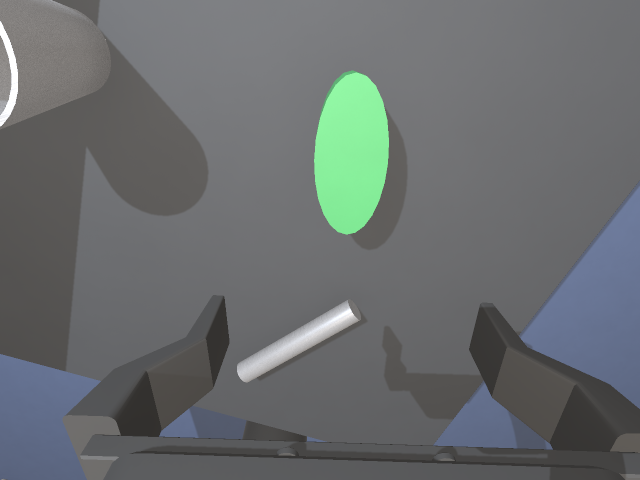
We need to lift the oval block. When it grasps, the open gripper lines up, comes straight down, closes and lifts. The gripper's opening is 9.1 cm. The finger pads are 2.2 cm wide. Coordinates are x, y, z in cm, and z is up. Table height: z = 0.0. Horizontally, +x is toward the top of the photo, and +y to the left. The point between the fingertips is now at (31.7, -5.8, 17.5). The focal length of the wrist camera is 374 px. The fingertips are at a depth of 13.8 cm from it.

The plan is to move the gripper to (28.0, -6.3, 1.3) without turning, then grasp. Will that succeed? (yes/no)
no

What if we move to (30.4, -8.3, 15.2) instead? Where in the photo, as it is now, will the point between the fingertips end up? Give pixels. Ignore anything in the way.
(402, 315)

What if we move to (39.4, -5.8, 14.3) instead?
(353, 94)

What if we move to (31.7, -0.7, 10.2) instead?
(250, 237)

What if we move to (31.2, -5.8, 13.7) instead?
(345, 280)

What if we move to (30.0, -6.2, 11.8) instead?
(349, 280)

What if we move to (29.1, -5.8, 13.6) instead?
(344, 315)

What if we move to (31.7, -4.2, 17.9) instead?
(305, 331)
